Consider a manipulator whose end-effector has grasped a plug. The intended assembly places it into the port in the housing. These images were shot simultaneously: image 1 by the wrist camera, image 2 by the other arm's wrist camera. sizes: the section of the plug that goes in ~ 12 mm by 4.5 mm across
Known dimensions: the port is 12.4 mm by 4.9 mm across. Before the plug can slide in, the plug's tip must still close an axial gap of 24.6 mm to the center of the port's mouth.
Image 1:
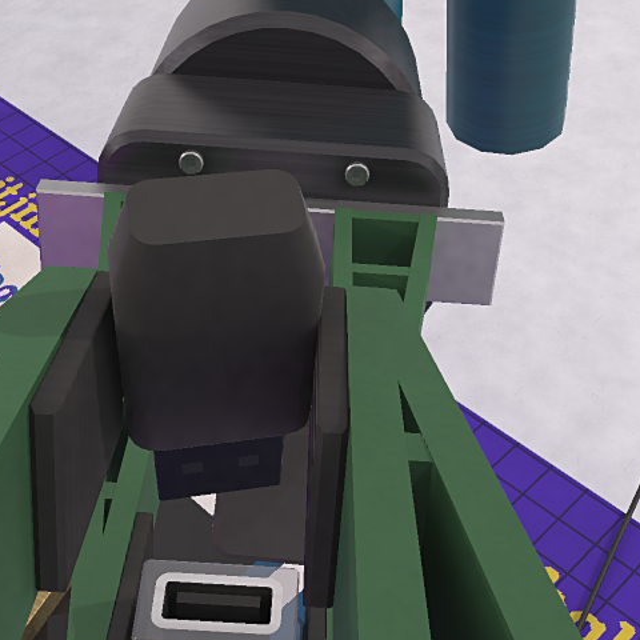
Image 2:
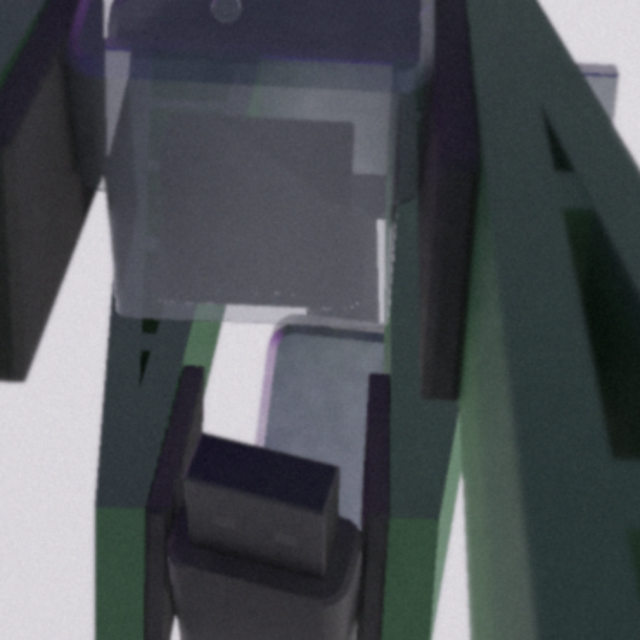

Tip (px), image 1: (217, 474)
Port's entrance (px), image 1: (217, 602)
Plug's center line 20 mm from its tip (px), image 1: (217, 354)
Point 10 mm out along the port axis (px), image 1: (217, 555)
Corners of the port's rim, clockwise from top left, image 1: (166, 581), (273, 587), (270, 625), (160, 618)
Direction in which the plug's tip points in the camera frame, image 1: [-0.08, 0.62, 0.78]
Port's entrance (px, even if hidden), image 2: (259, 265)
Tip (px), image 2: (261, 471)
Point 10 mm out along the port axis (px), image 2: (260, 355)
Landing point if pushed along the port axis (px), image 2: (260, 267)
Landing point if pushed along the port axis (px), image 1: (218, 602)
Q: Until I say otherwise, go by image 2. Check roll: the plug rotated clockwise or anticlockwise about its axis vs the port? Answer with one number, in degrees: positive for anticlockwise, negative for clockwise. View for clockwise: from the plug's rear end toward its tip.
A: 13
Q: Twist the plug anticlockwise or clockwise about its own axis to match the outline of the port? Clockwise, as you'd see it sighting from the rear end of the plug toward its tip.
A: Clockwise
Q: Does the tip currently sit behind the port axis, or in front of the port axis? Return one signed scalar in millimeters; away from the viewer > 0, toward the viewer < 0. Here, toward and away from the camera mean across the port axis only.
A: -0.1
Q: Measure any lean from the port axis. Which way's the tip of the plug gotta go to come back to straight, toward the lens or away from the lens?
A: Away
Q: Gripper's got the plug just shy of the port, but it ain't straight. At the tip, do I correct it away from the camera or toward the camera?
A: Away
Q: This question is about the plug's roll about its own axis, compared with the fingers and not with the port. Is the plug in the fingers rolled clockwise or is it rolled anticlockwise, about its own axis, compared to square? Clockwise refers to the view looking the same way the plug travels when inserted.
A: Anticlockwise
